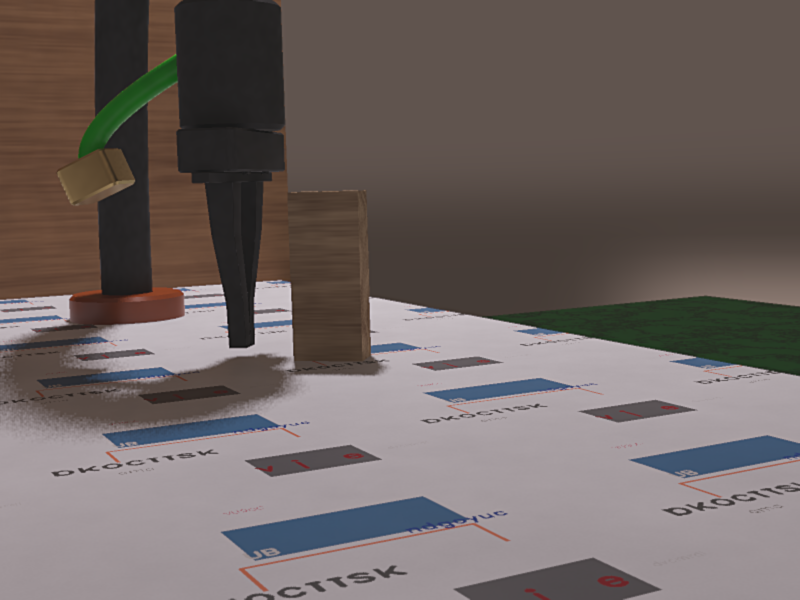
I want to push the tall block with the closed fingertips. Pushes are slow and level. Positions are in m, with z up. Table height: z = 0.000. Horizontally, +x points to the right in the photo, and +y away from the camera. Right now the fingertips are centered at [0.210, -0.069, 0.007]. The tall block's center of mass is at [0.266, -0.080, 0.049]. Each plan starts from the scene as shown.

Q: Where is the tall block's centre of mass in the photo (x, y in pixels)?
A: [330, 275]

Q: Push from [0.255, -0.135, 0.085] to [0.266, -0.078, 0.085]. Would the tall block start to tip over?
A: Yes

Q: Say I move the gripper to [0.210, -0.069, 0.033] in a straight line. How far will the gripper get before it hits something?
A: All the way

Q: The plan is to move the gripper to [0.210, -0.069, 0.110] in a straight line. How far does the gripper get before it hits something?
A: All the way
